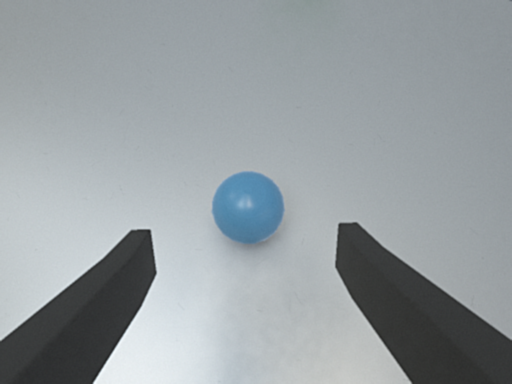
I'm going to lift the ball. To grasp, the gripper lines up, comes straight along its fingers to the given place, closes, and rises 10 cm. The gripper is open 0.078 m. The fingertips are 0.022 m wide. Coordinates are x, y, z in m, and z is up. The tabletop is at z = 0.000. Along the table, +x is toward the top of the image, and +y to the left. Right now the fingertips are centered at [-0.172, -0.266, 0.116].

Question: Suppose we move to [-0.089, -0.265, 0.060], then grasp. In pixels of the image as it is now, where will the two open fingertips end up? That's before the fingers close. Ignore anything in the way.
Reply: [192, 158] and [302, 155]

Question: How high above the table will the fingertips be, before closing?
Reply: 0.060 m

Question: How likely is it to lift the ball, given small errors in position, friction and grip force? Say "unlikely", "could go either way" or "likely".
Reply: unlikely

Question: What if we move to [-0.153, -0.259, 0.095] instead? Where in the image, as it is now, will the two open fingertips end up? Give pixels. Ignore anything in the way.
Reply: [158, 226] and [309, 221]

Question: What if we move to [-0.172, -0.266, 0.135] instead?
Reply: [139, 239] and [349, 232]

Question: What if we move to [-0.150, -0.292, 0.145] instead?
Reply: [210, 173] and [416, 168]

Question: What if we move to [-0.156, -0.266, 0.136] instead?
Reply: [146, 198] and [344, 192]

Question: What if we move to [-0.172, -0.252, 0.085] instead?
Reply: [144, 268] and [294, 263]

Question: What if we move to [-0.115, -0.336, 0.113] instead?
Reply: [307, 147] and [455, 144]

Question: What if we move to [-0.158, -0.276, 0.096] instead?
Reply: [189, 235] and [343, 230]

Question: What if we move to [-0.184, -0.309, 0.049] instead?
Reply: [253, 302] and [380, 296]
